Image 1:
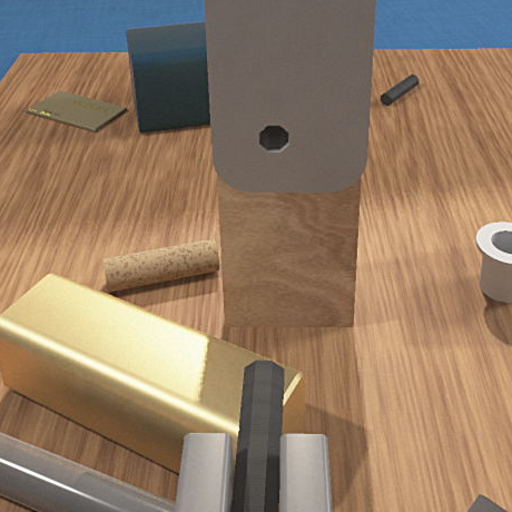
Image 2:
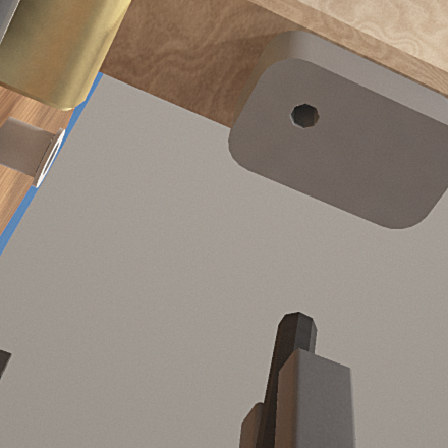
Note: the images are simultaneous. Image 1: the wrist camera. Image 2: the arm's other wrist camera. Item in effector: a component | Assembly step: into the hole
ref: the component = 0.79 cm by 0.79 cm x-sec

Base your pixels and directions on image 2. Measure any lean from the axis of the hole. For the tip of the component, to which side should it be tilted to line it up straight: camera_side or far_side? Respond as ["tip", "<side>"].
["tip", "camera_side"]

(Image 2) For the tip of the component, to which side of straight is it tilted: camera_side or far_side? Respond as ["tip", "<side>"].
["tip", "far_side"]

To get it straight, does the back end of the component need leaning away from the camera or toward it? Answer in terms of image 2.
Away from the camera

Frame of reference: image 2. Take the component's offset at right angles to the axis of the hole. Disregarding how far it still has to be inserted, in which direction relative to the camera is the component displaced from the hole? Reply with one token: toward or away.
toward

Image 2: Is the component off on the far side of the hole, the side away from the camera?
No

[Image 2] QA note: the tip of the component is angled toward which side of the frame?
Right

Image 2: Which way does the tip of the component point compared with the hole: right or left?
Right
